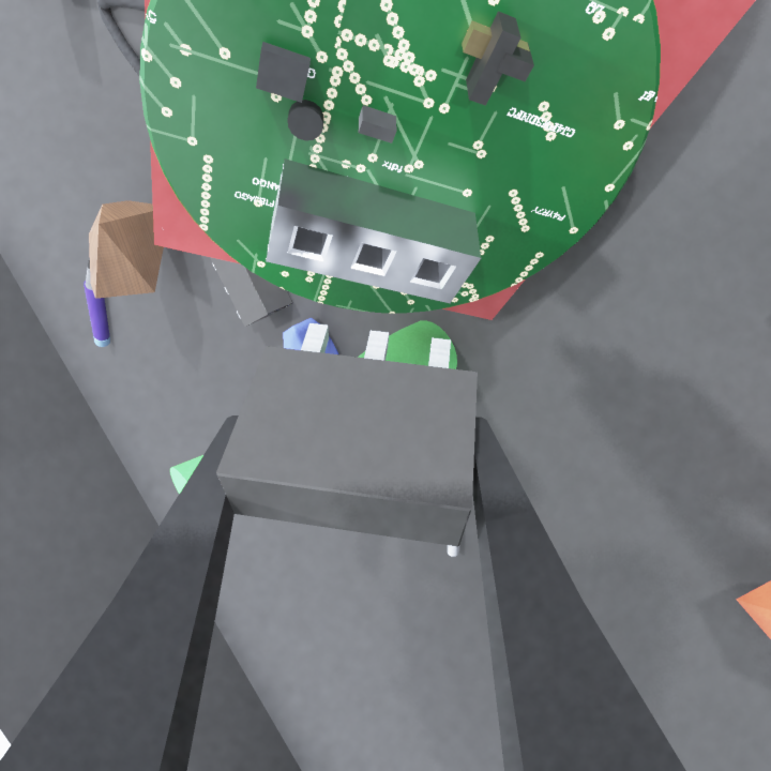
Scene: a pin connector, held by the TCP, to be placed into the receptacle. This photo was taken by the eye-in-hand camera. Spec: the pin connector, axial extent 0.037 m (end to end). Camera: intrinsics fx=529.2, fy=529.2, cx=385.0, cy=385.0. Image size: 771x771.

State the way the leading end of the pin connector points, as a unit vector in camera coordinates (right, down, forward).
[0.14, -0.76, 0.63]

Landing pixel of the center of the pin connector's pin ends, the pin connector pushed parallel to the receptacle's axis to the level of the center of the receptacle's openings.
(379, 301)

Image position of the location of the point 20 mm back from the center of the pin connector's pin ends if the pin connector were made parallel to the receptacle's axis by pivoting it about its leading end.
(379, 429)

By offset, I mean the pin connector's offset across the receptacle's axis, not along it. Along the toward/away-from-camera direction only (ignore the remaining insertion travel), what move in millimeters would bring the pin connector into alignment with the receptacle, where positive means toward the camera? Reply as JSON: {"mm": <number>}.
{"mm": 11.9}

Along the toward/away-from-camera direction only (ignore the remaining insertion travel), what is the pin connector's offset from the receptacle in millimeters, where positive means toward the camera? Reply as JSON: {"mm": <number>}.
{"mm": -11.9}

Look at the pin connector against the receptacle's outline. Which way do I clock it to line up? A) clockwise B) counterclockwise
A

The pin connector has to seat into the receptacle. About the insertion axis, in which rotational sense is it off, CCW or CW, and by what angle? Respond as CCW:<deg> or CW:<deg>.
CCW:17.9

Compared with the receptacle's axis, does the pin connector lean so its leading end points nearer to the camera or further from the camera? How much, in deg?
8.3° further

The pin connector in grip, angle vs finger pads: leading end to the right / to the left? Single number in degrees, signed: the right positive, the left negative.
8.3

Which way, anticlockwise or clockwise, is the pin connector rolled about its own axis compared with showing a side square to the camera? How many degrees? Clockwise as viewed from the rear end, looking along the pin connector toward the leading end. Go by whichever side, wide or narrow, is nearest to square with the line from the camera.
7.2° anticlockwise

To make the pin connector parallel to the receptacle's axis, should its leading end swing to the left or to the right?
left

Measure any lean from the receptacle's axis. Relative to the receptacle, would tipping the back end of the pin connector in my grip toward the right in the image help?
Yes

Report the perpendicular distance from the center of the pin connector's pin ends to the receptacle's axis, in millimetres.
12.0
